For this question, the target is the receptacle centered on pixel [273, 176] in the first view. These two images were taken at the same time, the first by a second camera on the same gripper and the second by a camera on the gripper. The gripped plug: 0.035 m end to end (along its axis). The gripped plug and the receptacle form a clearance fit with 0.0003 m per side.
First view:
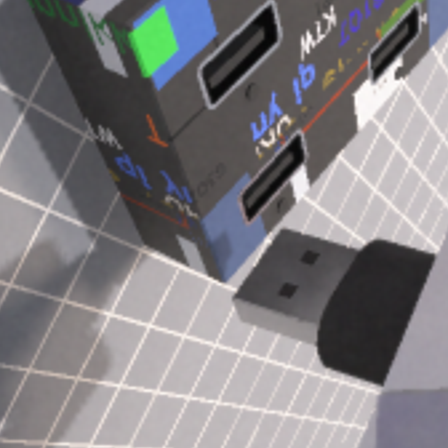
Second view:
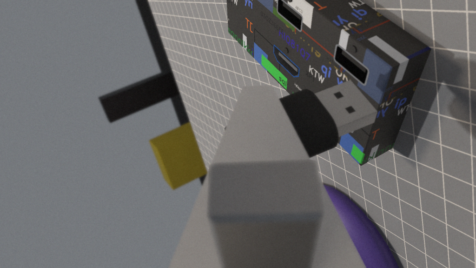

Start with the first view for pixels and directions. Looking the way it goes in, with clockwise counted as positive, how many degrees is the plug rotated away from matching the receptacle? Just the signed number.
+2.5
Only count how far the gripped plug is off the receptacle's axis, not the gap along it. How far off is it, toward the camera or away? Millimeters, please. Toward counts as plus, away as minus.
+5.9 mm
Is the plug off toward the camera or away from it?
toward
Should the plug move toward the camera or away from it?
away
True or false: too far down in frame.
True
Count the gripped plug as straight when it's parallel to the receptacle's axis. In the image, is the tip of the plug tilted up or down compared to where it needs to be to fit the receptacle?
down
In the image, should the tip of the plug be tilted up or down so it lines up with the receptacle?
up
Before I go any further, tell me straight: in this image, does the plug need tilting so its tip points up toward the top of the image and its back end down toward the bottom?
Yes
